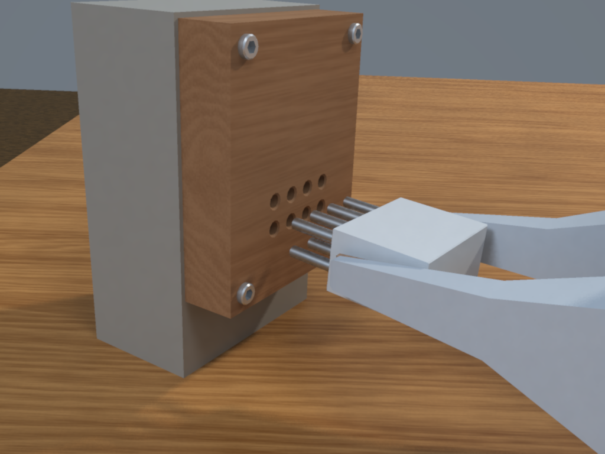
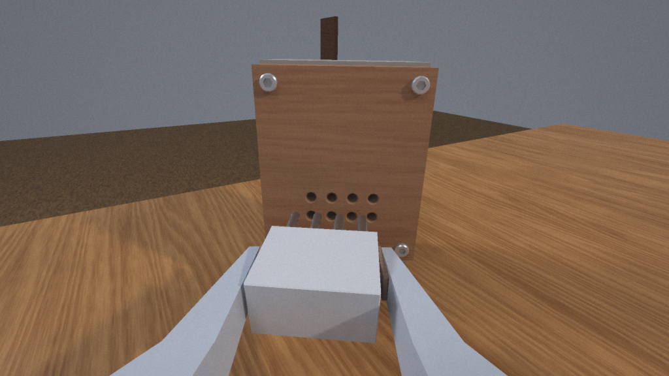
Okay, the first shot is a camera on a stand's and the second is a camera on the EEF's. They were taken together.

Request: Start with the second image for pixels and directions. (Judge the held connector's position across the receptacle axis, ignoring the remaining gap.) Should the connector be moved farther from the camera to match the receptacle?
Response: No
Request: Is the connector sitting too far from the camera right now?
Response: Yes
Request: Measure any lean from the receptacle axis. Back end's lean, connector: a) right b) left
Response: b
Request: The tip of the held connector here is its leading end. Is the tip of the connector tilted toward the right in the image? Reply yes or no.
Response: yes
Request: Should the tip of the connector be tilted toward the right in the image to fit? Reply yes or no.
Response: no
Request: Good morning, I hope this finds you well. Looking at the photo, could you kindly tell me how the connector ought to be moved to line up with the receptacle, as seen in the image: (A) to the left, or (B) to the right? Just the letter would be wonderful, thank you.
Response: B
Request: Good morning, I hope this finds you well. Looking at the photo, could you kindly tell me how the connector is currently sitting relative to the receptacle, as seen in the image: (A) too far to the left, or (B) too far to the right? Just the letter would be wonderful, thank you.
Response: A
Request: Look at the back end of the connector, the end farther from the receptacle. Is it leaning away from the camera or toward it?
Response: Away
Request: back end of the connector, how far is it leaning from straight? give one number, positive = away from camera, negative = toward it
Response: +3°
